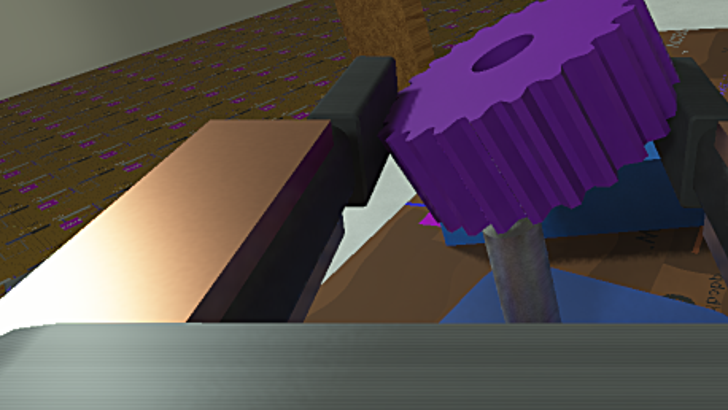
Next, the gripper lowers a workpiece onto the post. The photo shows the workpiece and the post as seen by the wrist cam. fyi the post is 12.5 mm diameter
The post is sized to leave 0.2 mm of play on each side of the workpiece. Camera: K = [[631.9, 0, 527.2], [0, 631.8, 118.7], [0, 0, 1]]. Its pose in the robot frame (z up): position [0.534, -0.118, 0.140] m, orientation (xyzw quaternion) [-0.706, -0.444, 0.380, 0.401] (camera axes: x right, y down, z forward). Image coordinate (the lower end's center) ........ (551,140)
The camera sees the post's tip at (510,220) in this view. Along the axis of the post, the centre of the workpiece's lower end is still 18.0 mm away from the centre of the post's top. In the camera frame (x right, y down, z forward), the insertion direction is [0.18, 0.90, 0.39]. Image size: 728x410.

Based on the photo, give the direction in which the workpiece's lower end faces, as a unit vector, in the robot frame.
[0.09, 0.28, -0.95]
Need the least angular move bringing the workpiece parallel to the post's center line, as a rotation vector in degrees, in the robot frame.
[-16, 5, 0]
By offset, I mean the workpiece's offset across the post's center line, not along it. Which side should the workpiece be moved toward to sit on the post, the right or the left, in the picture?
left
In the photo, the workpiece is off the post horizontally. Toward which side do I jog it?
The left side
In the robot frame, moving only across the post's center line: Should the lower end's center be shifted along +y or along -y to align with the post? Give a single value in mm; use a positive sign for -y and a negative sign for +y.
+10
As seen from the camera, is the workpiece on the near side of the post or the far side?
near
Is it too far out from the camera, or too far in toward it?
Too far in toward the camera, 4 mm.
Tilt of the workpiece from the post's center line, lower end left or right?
right
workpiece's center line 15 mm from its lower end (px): (515,75)
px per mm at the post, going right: 4.8
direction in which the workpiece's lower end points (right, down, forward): [0.46, 0.81, 0.36]
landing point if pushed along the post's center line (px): (566,218)
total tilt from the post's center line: 17.3°
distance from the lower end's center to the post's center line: 12 mm
